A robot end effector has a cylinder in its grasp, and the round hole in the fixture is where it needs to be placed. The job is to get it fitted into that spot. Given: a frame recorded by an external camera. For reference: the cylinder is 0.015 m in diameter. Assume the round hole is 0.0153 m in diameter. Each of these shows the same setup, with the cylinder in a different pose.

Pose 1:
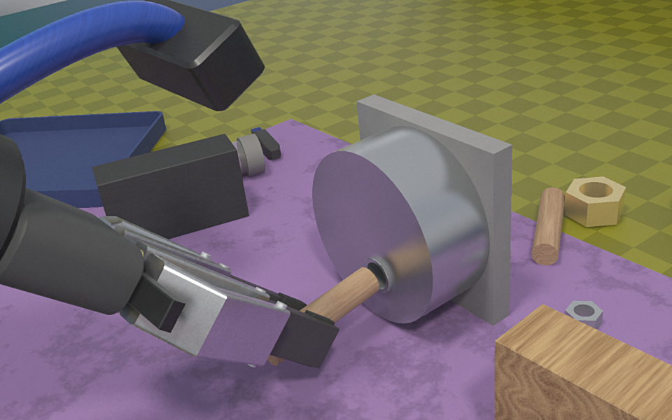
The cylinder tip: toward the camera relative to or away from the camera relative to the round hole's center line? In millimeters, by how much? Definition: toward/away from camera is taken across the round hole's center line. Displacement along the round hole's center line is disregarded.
0 mm

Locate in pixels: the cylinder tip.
(369, 279)

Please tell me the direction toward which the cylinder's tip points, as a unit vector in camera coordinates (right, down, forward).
[0.74, -0.47, 0.49]

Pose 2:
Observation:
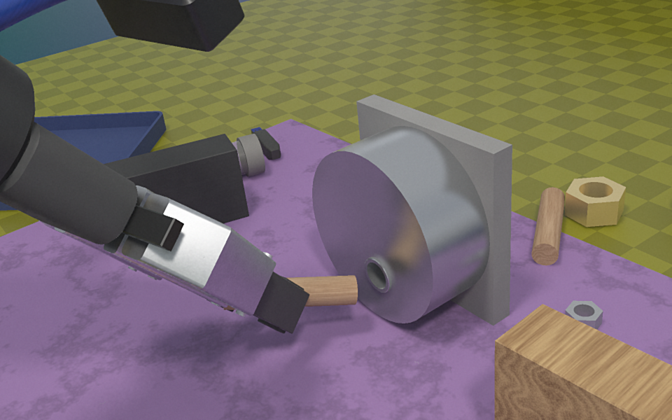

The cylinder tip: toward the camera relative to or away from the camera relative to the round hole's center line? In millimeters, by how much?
4 mm away

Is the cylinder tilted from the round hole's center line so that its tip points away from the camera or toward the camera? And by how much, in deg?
15 degrees toward

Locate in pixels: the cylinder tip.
(354, 290)

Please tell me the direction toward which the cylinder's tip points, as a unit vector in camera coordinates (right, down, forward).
[0.98, -0.02, 0.18]

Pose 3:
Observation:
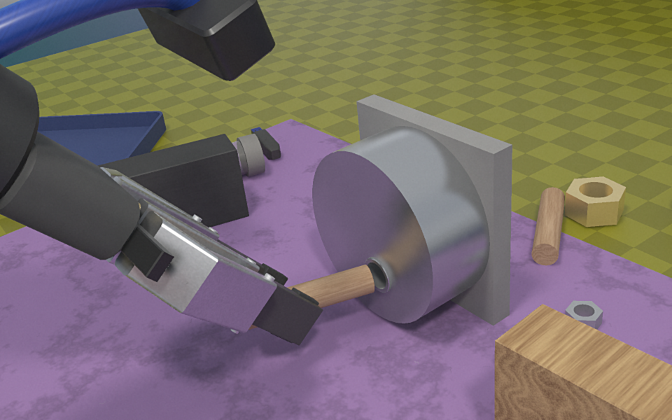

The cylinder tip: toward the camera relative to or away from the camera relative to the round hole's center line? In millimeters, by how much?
2 mm away

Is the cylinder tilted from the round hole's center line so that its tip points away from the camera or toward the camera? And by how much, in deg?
14 degrees toward

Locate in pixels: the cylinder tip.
(369, 278)

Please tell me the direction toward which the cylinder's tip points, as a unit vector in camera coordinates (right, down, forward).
[0.94, -0.25, 0.24]

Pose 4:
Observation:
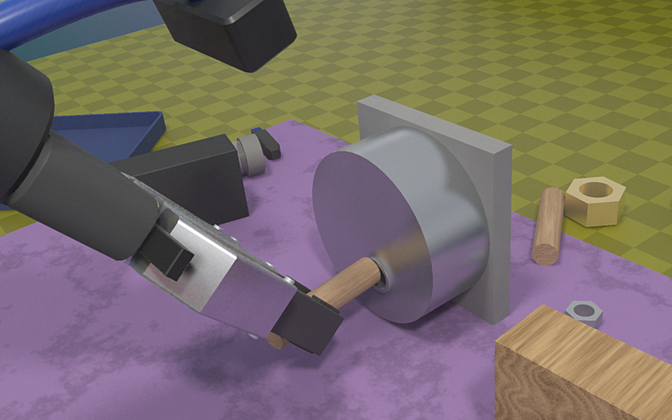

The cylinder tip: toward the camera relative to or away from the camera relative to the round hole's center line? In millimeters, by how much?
1 mm away

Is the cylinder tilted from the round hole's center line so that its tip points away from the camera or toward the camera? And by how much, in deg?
4 degrees away

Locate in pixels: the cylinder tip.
(370, 270)

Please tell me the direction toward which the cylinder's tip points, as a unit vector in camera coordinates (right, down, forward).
[0.72, -0.42, 0.56]

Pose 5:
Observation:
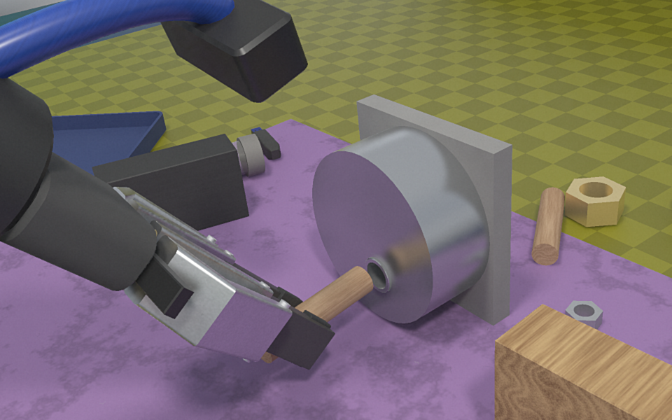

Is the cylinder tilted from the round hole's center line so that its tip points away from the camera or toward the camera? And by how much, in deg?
2 degrees away

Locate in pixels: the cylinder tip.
(362, 278)

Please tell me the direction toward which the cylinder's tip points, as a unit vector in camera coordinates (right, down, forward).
[0.73, -0.45, 0.52]

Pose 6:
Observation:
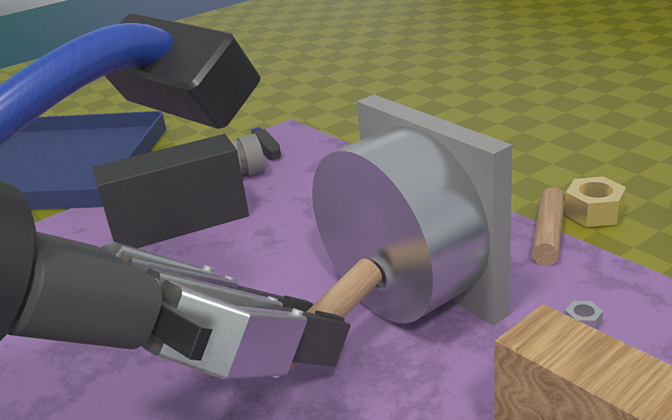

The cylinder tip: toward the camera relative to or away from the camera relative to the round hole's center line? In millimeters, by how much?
3 mm toward

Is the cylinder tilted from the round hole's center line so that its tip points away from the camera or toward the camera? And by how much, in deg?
1 degree away

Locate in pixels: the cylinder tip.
(370, 270)

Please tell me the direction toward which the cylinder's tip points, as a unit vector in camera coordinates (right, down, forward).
[0.64, -0.57, 0.52]

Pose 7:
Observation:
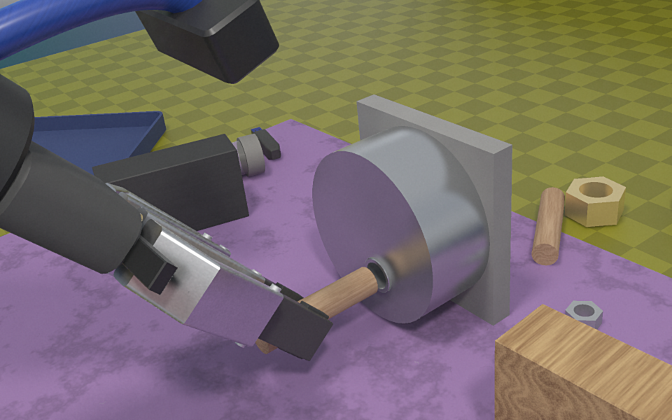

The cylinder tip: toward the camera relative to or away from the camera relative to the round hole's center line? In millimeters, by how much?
0 mm

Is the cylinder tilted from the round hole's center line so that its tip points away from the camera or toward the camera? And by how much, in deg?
0 degrees

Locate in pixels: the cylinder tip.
(368, 280)

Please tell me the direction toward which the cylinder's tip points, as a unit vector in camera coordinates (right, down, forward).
[0.79, -0.38, 0.49]

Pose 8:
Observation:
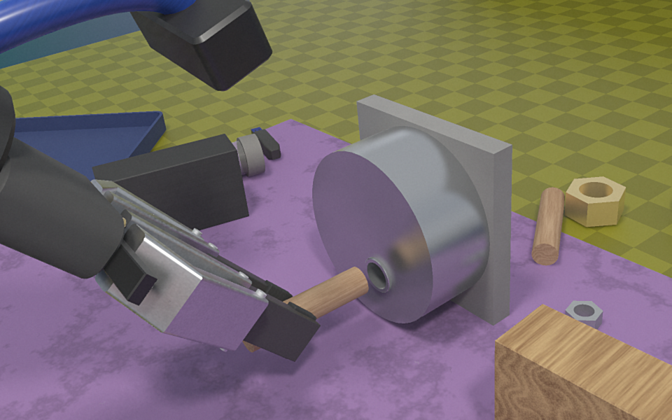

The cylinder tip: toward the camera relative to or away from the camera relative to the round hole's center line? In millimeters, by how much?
2 mm toward

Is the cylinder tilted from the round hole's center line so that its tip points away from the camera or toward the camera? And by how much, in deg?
2 degrees toward

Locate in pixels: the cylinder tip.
(359, 280)

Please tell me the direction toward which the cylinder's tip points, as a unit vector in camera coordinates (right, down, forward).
[0.81, -0.36, 0.46]
